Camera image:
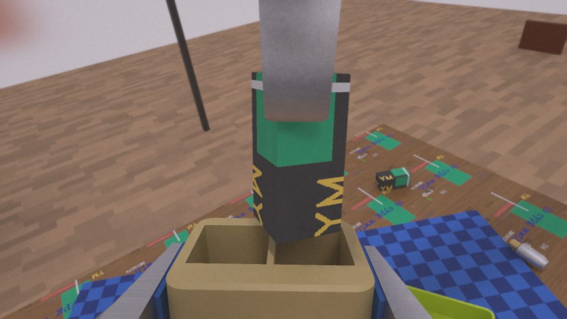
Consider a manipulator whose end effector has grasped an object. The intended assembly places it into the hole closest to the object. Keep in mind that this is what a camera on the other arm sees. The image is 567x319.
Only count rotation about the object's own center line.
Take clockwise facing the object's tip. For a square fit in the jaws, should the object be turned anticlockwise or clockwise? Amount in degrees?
23.6° anticlockwise

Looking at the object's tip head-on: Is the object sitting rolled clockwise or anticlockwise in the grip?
Clockwise
